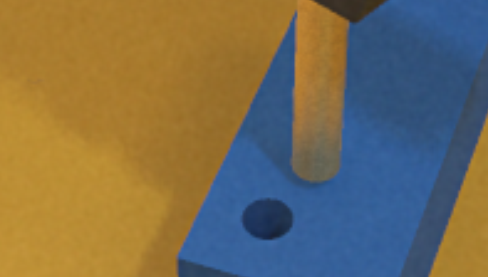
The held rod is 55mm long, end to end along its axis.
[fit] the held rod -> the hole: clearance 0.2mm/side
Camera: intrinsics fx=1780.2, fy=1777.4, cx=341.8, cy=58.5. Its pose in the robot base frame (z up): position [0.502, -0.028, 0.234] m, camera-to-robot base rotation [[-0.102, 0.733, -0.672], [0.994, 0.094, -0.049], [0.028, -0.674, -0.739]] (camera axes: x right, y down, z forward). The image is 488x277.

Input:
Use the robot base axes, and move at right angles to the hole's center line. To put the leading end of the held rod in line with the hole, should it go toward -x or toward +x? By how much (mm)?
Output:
+x, 8.7 mm

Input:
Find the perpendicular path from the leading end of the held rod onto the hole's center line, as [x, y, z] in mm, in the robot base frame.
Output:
[8.7, -5.9, 0.0]

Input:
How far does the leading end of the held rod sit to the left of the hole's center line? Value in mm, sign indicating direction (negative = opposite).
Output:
-6.9

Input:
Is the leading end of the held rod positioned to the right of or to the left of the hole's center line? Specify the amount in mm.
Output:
right, 6.9 mm

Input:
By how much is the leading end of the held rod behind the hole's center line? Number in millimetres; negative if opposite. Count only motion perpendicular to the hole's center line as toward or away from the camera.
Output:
8.0

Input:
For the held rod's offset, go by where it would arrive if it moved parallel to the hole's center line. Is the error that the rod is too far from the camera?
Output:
Yes

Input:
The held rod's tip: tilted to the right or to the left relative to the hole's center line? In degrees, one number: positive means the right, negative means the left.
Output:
-1.0

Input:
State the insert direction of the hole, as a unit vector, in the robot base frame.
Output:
[0.00, 0.00, -1.00]

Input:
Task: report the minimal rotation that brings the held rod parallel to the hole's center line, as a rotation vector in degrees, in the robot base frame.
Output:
[0, 6, 0]

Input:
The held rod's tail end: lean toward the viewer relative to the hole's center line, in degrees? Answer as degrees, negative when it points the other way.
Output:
-6.1

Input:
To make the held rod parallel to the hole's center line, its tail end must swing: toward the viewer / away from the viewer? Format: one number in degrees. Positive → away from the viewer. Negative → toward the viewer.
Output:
-6.1

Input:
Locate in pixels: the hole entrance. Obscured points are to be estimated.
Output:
(267, 218)

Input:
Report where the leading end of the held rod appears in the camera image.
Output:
(315, 169)

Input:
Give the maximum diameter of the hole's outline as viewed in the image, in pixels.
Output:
52 px

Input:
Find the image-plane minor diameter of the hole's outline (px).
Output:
41 px

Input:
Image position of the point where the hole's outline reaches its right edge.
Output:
(293, 219)

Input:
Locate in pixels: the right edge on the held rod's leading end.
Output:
(332, 169)

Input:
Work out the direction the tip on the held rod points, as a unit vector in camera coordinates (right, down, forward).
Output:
[-0.04, 0.75, 0.66]

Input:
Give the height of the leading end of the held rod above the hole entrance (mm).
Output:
1.6 mm

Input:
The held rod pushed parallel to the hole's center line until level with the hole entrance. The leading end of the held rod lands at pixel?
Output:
(315, 176)

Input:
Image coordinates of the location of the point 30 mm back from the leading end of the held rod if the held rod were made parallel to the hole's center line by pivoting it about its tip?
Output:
(319, 29)

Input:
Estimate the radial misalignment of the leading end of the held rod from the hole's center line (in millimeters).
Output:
10.5 mm

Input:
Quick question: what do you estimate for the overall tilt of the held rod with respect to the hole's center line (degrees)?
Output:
6.2°
